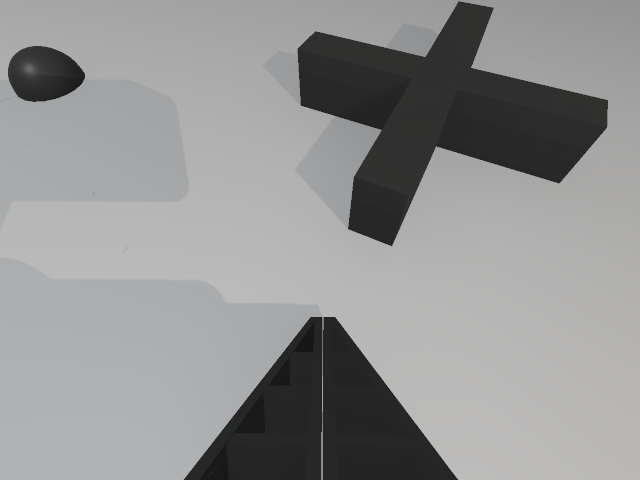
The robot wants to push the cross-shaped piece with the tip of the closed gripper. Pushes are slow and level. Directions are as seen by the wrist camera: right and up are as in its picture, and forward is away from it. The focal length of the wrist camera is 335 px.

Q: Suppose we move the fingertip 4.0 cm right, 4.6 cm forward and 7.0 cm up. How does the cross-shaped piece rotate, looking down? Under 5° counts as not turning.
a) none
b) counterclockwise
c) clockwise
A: a

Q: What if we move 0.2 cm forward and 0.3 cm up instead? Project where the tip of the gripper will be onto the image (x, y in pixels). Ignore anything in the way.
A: (322, 319)

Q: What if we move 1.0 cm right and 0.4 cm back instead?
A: (355, 334)
